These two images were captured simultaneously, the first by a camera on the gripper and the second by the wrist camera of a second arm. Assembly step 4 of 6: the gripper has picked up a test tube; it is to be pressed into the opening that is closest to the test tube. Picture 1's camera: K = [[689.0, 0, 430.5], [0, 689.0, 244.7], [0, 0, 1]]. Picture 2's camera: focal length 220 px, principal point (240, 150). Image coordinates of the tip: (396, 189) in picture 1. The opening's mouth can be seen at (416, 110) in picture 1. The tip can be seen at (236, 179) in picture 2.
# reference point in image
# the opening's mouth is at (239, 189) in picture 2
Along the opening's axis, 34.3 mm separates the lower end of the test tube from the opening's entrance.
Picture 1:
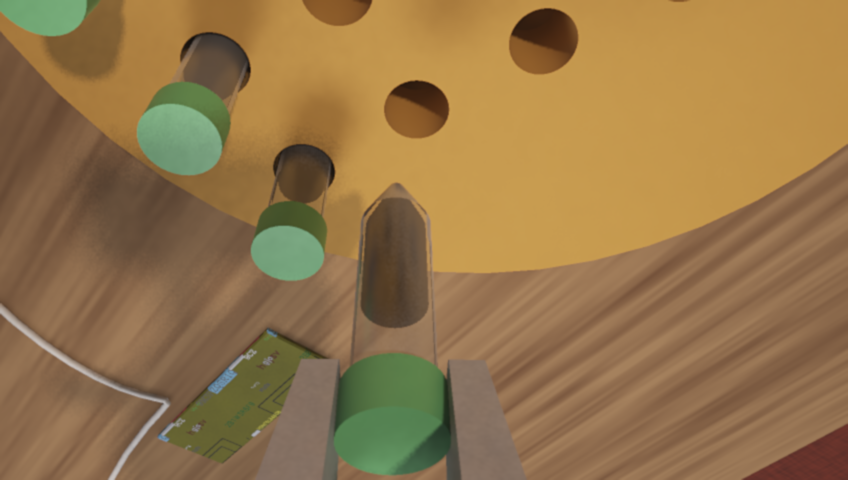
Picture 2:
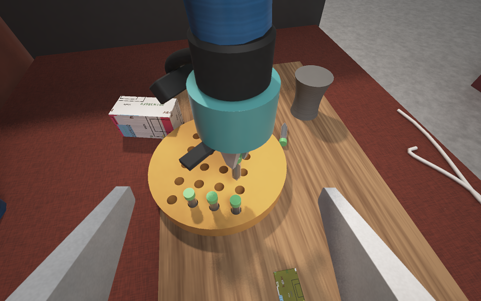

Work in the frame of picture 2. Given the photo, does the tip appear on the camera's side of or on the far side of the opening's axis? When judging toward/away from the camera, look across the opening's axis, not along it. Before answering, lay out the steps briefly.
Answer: Picture 2: tip at (236, 179), opening at (239, 189)
Picture 1: tip at (396, 189), opening at (416, 110)
Let g be the gap along the axis, d the offset away from picture 2's camera, and s the offset to the right in picture 2
s ≈ -4.2 mm
In picture 2 it looks 14.3 mm out along the axis: 0.48 g + 0.88 d + 0.01 s = 14.3
In picture 1 it looks 15.0 mm out along the axis: 0.48 g - 0.57 d + 0.66 s = 15.0
Solving: g = 34.2 mm, d = -2.4 mm
So: Camera's side

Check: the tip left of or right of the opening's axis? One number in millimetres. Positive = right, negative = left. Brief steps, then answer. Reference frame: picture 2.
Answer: Tip at (236, 179), opening at (239, 189)
Gap along the axis ≈ 34.3 mm
Pushed straight in, it lands at (237, 191)
Its miss has a component of 2.7 px left
Scale that way ≈ 0.65 px/mm
Offset = 2.7 / 0.65 = 4.2 mm
So: -4.2

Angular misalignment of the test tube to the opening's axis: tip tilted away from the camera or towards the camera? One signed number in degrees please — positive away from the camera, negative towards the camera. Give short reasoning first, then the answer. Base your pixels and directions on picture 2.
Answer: If it were straight, the test tube would be seen about 31° from end-on
It's seen about 31° from end-on
Its back end leans 31 - 31 = 0°
So: 0
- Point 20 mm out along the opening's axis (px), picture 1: (418, 156)
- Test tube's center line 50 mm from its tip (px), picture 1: (393, 397)
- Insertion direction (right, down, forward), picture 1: [-0.03, -0.64, 0.77]
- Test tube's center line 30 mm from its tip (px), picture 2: (236, 167)
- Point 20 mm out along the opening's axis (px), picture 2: (239, 183)
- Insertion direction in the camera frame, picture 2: [0.01, 0.62, 0.78]
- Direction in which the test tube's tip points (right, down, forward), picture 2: [0.01, 0.62, 0.78]
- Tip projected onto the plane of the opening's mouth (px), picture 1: (397, 104)
